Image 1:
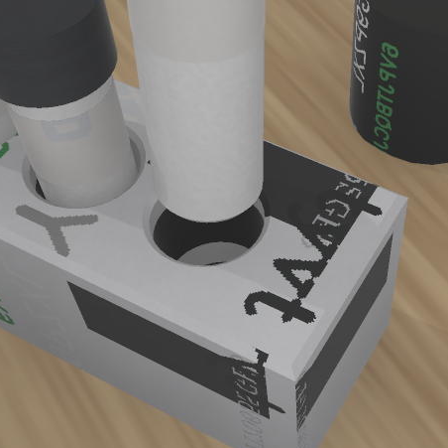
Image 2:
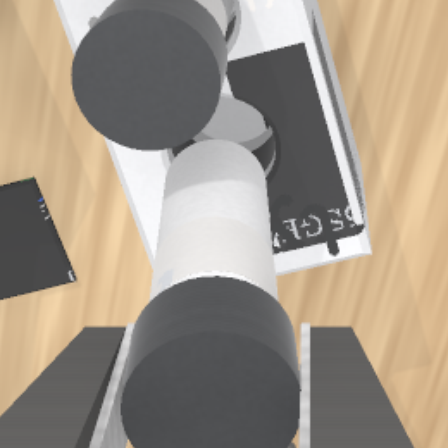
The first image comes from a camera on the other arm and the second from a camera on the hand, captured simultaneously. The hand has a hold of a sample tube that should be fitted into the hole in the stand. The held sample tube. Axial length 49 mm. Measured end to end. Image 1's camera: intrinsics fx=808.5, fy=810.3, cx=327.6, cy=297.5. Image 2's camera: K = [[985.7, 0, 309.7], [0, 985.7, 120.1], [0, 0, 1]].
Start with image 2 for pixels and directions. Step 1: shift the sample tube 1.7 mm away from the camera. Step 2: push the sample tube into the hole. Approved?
No. That move goes the wrong way. Swing the sample tube's rear end 5° left, pivoting on its leading end. Move the sample tube 1.7 mm towards the camera. Then slide it straight in.
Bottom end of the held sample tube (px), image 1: (208, 186)
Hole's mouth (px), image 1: (206, 215)
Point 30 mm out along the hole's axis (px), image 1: (175, 30)
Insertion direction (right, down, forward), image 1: [-0.02, 0.55, 0.84]
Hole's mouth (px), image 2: (220, 150)
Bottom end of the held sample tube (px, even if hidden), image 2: (215, 182)
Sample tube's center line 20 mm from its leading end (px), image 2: (214, 254)
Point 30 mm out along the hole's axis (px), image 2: (198, 253)
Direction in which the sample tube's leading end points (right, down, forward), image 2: [-0.08, -0.36, 0.93]
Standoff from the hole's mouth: 7.2 mm
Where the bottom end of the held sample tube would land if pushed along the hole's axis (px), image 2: (220, 161)
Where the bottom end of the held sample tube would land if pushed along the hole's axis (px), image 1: (214, 222)
